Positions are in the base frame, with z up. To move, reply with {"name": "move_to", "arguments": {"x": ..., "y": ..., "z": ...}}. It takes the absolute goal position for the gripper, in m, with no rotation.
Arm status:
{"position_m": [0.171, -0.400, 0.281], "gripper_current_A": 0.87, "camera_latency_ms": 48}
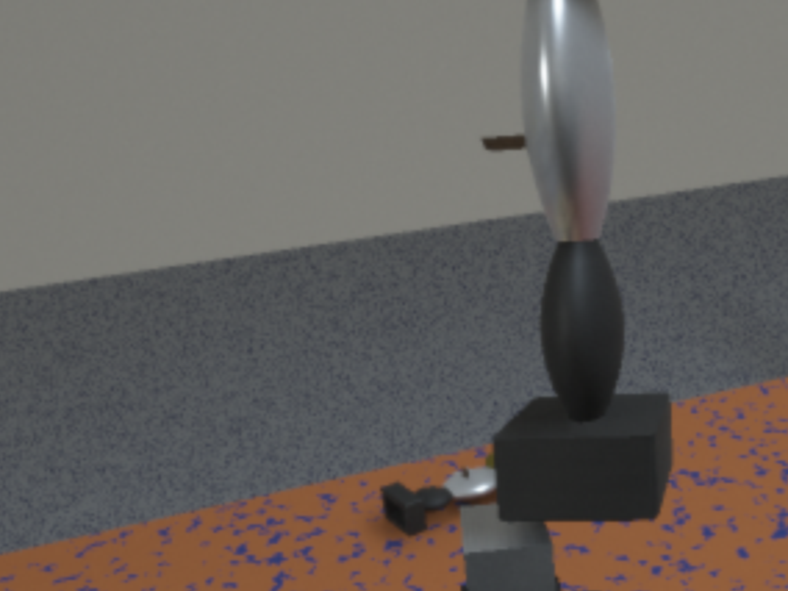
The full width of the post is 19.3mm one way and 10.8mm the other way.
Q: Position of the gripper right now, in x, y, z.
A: [0.171, -0.400, 0.281]

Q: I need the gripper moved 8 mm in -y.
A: {"name": "move_to", "arguments": {"x": 0.171, "y": -0.408, "z": 0.281}}

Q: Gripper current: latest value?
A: 0.87 A
